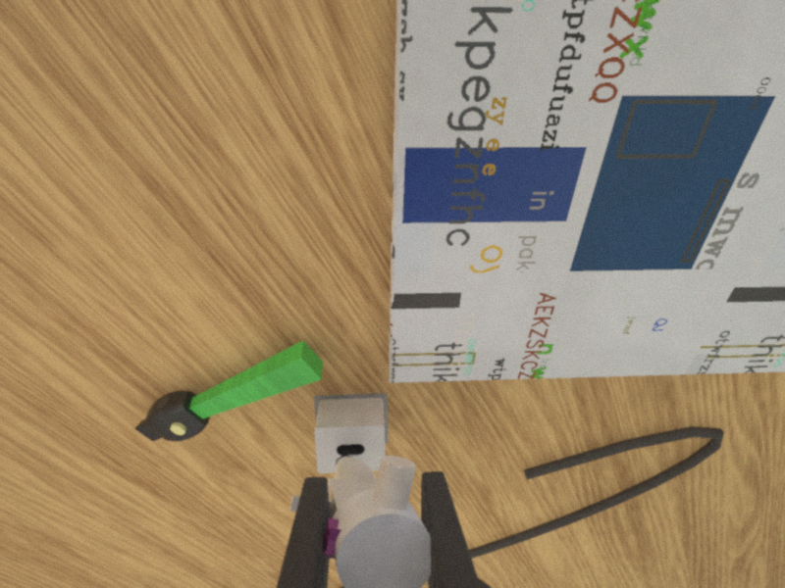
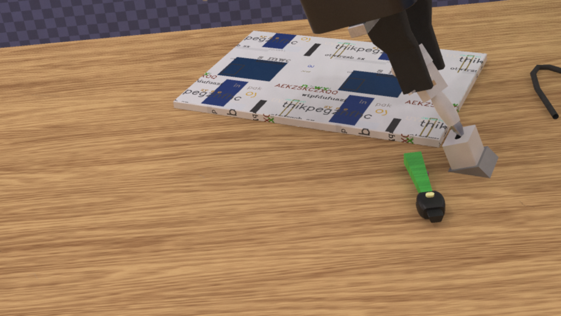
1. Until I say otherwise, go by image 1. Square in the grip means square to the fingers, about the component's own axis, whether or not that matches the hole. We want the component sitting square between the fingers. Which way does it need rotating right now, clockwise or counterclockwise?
It needs rotating counterclockwise, by 14°.
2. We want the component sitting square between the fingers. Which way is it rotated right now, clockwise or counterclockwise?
Right now it's rotated clockwise, by 14°.
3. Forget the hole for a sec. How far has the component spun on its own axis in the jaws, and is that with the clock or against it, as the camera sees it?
14 degrees with the clock
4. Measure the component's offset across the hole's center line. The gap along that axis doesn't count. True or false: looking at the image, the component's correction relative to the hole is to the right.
True
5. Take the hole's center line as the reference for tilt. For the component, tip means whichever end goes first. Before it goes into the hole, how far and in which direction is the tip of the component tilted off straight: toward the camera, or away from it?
18° away from the camera
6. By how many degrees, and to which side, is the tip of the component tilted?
9° to the left
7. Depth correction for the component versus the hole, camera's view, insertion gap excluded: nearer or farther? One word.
nearer
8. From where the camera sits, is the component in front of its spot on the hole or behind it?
behind
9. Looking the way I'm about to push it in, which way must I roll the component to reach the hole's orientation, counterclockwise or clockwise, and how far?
Counterclockwise, 16°.
